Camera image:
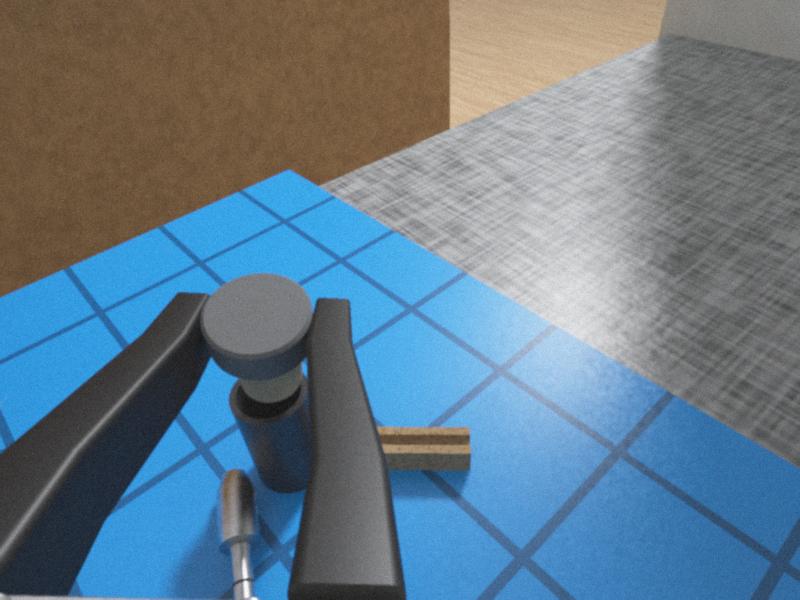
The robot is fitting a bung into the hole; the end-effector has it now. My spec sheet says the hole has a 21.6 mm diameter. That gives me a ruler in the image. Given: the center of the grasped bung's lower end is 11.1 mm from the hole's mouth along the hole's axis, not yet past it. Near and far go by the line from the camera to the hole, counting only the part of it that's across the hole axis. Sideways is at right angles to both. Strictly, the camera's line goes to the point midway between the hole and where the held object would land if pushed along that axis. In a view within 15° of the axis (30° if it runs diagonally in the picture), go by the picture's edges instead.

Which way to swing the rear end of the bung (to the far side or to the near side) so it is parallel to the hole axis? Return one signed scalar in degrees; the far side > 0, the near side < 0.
+11
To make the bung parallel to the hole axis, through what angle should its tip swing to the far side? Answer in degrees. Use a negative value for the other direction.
-11
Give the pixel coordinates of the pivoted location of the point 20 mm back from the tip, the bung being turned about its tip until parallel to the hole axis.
(257, 329)
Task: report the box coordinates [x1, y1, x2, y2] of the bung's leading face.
[241, 350, 302, 402]
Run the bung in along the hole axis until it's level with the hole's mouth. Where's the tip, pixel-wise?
(279, 398)
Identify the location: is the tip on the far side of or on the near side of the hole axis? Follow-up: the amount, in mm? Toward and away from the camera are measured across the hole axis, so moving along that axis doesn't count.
4.2 mm to the near side
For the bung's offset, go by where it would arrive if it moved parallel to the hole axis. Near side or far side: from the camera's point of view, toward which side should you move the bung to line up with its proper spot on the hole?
Far side
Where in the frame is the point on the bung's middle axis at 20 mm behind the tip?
(263, 338)
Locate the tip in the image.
(272, 375)
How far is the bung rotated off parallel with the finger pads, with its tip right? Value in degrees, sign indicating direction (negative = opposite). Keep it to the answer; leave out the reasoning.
0
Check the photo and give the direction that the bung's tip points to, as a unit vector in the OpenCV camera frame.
[-0.05, 0.63, 0.77]
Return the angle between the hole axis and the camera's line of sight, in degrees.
42
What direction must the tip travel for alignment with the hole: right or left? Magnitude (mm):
2.5 mm left
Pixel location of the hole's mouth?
(268, 391)
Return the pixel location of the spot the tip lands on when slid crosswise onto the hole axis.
(260, 369)
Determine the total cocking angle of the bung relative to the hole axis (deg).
11
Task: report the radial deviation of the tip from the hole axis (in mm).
5.0
